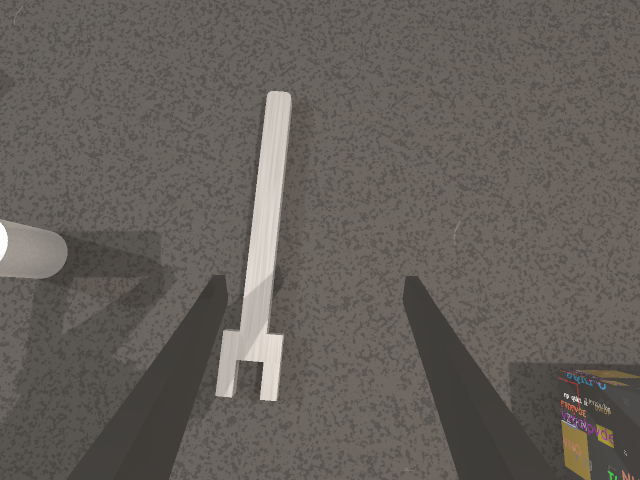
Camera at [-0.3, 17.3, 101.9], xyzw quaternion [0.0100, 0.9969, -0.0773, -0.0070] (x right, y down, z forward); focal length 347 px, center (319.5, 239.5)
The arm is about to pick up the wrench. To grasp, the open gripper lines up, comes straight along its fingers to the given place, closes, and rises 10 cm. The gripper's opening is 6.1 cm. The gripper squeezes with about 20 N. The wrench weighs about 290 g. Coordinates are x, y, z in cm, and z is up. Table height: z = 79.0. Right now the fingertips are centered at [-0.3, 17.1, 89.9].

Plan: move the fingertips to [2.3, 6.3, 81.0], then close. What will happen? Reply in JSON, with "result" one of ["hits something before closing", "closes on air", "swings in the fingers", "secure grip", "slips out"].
{"result": "closes on air"}
